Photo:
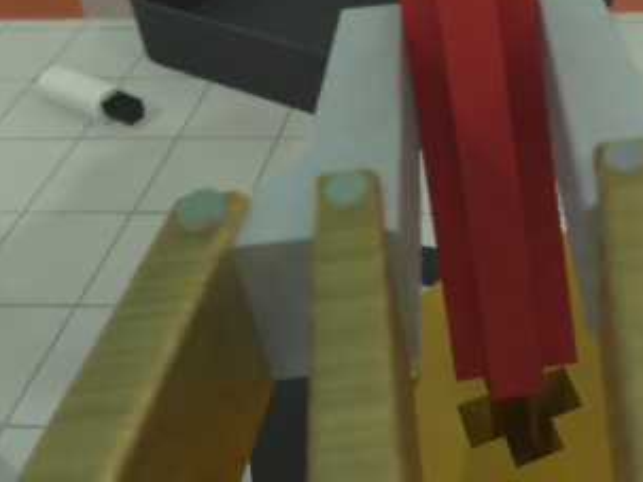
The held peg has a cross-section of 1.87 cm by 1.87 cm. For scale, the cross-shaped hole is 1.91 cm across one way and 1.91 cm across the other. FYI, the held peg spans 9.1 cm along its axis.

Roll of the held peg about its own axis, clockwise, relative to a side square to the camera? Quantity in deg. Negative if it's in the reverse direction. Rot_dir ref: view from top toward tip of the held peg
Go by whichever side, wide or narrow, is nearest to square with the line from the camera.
+1
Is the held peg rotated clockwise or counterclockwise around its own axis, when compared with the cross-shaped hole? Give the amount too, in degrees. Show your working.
Across its tip, its midline runs from (456, 366) to (574, 347)
Matched to the cross-shaped hole, that would run from (458, 375) to (570, 339)
So it's rolled about 15° clockwise
Final answer: clockwise, 15 degrees
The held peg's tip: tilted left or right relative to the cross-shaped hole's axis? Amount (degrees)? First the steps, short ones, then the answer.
Tip at (515, 357)
50 mm back along its center line: (474, 50)
If it were straight, that would be at (495, 101)
The difference has a component of 18.0 px left
At about 7.29 px/mm, that's 18.0 / 7.29 = 2.5 mm
Its top leans asin(2.5 / 50) = 3° that way, so its tip points right
Final answer: right, 3 degrees
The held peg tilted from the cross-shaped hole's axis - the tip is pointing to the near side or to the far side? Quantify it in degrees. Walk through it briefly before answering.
Tip at (515, 357)
50 mm back along its center line: (474, 50)
If it were straight, that would be at (495, 101)
The difference has a component of 68.2 px to the far side
At about 4.26 px/mm, that's 68.2 / 4.26 = 16.0 mm
Its top leans asin(16.0 / 50) = 19° that way, so its tip points to the near side
Final answer: near side, 19 degrees
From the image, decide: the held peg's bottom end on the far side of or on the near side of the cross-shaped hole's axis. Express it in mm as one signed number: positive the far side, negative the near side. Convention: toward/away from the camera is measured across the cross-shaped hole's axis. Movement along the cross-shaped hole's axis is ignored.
+0.1
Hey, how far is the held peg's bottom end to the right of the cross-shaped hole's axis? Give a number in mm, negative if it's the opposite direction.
0.0
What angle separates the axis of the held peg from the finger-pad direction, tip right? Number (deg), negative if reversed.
+2
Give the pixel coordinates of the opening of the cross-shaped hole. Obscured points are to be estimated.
(519, 405)
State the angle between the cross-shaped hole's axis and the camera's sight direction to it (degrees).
35 degrees
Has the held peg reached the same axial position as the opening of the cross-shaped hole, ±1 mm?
no
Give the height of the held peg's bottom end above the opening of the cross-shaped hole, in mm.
12.0 mm
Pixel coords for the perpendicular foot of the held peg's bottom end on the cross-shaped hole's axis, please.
(515, 357)
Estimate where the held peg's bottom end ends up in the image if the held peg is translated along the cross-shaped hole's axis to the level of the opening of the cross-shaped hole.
(519, 405)
